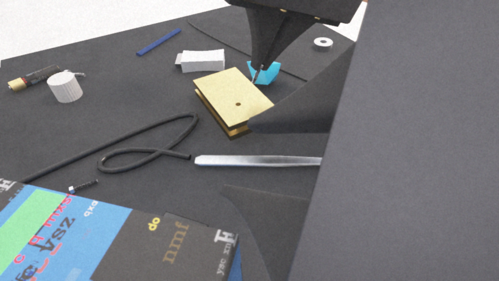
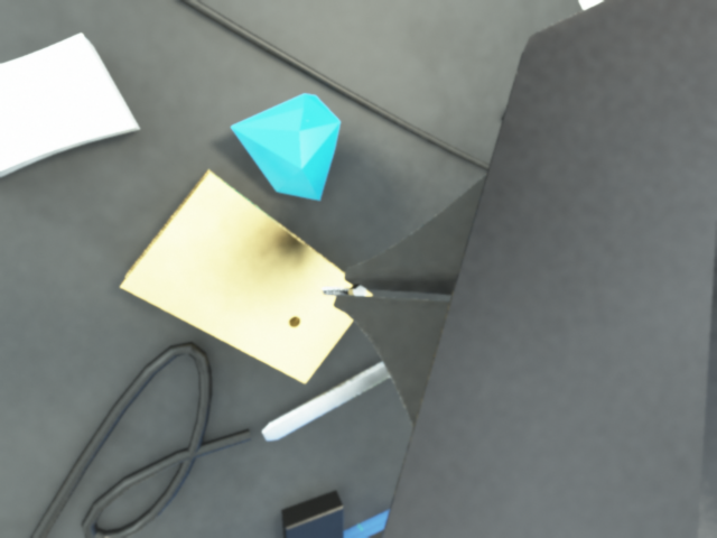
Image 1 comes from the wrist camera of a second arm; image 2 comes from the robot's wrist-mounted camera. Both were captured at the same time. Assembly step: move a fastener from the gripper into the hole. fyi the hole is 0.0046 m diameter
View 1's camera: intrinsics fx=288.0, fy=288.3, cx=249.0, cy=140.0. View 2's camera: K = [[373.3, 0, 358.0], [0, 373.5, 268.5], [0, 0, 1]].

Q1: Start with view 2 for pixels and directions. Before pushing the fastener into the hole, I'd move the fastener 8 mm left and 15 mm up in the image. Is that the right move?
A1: Not yet. That move goes the wrong way. Swing the fastener's back end 19 deg left and 13 deg down in the image, pivoting on its tip. Shift the fastener 8 mm left and 15 mm down in the image. Then slide it straight in.

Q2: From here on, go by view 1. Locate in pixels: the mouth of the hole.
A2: (238, 104)

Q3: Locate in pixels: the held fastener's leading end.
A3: (253, 82)

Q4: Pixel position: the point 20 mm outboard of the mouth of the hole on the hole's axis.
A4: (236, 83)

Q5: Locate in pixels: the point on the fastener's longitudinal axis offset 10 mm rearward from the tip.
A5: (257, 71)

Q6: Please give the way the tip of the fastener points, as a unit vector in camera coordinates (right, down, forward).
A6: [-0.36, 0.73, 0.58]

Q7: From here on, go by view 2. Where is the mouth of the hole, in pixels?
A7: (294, 322)

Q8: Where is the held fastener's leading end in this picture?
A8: (325, 290)

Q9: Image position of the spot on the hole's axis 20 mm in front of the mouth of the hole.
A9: (310, 347)

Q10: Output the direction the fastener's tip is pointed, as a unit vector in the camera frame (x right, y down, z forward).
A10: [-0.66, 0.00, 0.75]

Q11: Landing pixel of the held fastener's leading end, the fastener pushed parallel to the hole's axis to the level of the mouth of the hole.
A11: (314, 279)

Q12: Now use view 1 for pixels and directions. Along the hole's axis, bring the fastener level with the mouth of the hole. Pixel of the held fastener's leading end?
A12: (253, 95)

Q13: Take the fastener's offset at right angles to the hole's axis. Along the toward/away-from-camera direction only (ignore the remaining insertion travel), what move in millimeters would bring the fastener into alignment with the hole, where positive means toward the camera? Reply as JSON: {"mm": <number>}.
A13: {"mm": 11}

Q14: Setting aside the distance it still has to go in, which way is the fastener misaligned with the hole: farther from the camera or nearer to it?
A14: Farther
